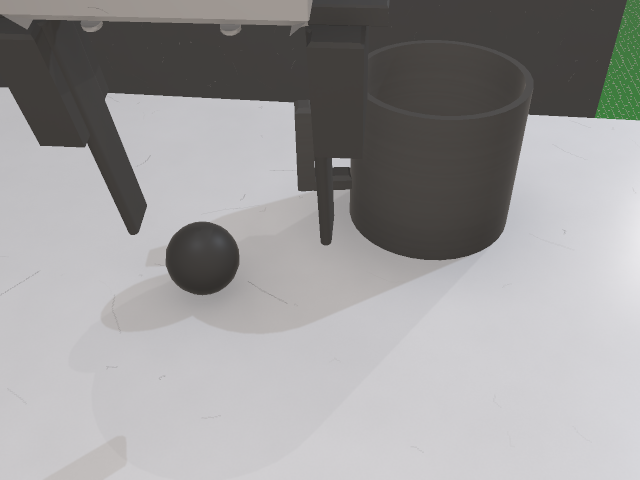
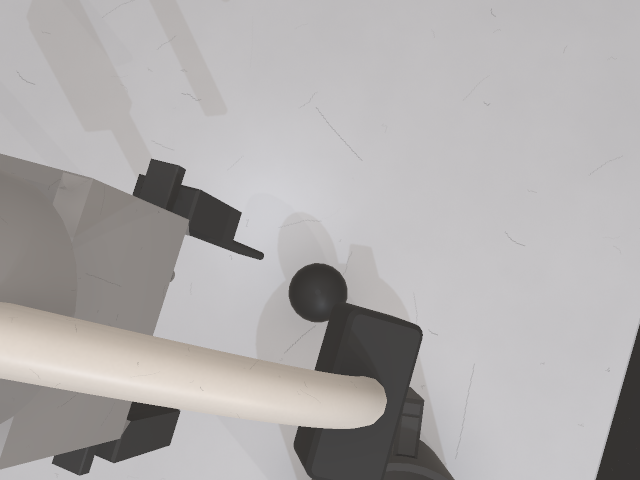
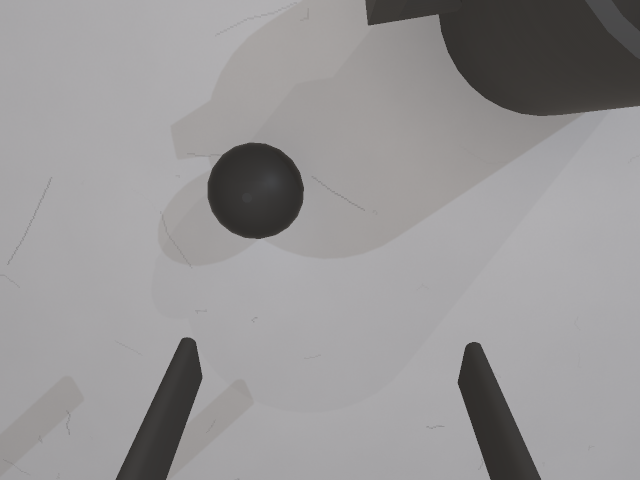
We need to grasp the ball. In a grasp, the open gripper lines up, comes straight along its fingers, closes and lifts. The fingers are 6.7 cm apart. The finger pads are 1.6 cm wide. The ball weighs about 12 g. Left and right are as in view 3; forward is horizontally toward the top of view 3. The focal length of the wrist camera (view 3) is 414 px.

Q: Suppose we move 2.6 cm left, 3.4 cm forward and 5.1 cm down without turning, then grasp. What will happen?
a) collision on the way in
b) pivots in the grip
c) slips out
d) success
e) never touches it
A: d

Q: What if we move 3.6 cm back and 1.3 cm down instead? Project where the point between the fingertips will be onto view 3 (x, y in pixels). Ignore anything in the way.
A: (328, 444)

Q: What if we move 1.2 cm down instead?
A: (329, 338)
